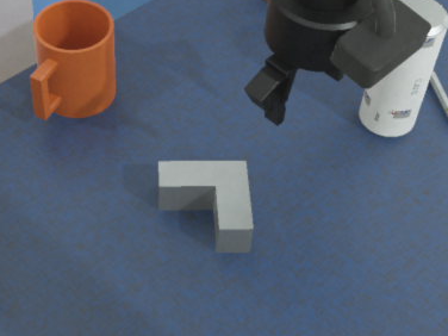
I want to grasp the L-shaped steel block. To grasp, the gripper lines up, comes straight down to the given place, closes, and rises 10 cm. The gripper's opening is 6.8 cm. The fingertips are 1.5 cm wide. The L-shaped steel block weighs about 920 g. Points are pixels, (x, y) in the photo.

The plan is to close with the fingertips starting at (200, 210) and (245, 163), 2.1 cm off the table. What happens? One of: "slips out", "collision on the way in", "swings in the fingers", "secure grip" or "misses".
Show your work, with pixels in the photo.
Way in: clear.
The fingers overlap it by 1.2 cm from their tips.
Width at the pads: 4.9 cm
Once gripped, the pads press on it about 20° from head-on.
Weight: about 920 g
Center of mass: (213, 197), 1.4 cm horizontally from the middle of where it's gripped
The pads can hold that.
Answer: secure grip
